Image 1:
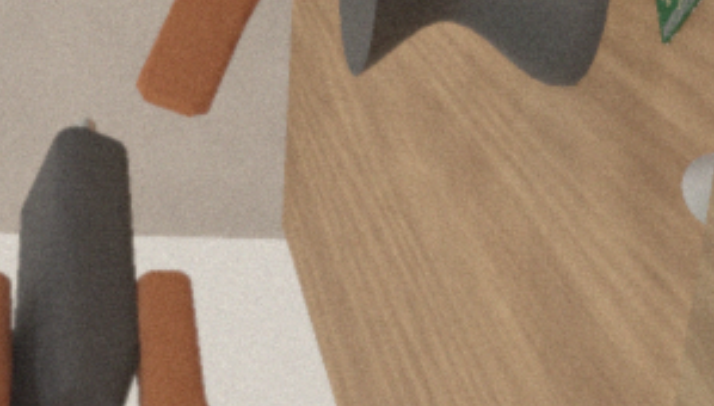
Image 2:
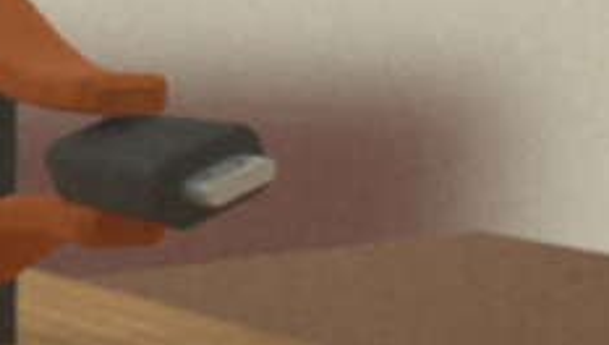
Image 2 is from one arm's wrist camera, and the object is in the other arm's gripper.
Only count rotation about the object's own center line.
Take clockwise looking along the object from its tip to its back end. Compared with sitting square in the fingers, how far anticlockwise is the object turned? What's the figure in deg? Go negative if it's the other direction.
+23

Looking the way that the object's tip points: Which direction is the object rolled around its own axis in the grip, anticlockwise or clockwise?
Clockwise

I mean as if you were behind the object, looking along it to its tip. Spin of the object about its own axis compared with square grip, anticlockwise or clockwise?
Clockwise
